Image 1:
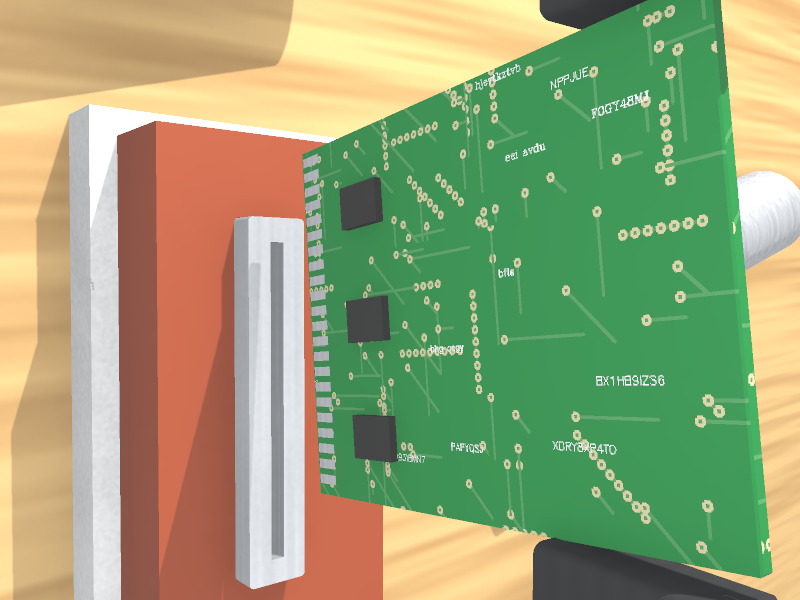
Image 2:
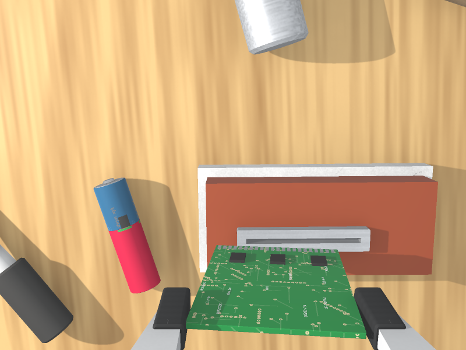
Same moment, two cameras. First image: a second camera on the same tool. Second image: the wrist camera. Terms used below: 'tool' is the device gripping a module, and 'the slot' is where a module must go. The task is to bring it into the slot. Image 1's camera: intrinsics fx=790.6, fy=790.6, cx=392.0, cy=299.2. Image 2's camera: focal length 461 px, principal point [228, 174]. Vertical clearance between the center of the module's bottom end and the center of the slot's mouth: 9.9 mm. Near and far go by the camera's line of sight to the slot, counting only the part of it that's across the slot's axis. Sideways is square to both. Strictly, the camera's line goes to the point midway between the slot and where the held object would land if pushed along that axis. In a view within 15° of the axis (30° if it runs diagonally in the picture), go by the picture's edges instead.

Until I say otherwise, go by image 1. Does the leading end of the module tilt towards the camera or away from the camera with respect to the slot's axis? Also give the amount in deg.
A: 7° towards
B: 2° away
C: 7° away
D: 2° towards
B
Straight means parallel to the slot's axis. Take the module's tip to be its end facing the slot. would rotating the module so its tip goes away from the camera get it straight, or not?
no
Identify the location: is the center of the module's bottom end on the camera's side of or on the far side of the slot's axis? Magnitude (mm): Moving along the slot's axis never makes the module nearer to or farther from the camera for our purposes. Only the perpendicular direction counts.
Camera's side, 2.3 mm
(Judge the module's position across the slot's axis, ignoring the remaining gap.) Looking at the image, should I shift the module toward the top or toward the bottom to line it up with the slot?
Shift it toward the bottom of the image.
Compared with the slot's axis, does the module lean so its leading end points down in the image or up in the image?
Down
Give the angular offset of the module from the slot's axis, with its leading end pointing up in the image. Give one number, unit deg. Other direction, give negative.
-6
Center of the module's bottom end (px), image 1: [315, 321]
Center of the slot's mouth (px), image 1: [277, 401]
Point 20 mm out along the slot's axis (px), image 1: [360, 420]
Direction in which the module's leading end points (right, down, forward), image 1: [-0.61, 0.09, 0.79]
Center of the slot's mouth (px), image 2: [303, 240]
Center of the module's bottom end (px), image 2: [276, 249]
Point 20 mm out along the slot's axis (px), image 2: [312, 258]
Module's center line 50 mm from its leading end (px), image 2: [274, 312]
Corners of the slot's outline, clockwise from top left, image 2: [246, 238], [361, 238], [361, 243], [246, 243]
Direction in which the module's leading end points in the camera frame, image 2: [0.11, -0.19, 0.98]
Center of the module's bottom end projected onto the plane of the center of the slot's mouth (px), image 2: [273, 240]
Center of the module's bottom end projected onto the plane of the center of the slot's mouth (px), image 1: [277, 318]
